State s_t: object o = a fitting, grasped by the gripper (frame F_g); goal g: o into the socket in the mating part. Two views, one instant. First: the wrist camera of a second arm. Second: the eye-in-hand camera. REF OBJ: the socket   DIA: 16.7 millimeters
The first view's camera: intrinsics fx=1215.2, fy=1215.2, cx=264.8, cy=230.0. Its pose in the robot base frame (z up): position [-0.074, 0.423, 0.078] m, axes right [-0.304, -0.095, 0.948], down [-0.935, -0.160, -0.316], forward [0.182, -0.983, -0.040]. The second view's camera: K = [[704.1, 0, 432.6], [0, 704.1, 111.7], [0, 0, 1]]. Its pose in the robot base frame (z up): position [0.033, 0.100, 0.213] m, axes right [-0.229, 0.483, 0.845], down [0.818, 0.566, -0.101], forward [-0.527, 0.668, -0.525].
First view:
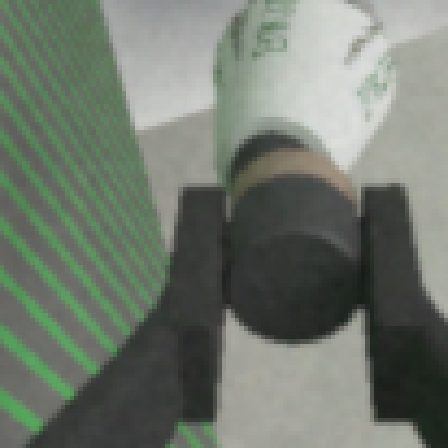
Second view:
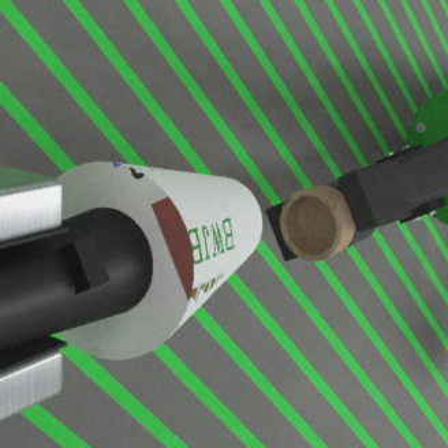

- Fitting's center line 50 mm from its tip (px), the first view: (305, 71)
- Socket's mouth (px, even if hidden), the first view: (293, 205)
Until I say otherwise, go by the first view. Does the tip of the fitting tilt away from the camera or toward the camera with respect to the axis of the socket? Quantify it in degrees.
Away, 1.6 degrees
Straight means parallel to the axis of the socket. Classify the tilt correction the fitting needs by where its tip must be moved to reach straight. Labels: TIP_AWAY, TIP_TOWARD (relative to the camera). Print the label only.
TIP_TOWARD
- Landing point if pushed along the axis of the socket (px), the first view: (267, 255)
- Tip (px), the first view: (269, 190)
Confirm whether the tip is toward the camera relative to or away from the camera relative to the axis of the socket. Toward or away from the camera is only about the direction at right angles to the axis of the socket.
Away
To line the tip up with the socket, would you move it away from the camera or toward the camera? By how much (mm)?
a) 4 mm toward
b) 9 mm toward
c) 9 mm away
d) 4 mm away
b
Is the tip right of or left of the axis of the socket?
Left
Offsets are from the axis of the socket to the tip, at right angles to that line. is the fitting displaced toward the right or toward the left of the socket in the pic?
toward the left
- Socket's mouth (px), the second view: (309, 225)
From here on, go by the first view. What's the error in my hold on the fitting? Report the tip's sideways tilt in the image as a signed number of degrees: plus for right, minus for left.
-8.0°
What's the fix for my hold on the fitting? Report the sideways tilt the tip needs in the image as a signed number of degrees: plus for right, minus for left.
8.0°
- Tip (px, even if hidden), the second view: (236, 216)
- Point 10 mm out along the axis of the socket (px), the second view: (289, 234)
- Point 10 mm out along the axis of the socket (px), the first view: (293, 175)
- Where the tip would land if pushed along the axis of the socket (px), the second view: (286, 200)
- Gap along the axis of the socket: 22 mm
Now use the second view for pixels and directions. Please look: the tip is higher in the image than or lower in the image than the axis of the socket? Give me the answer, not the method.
Higher
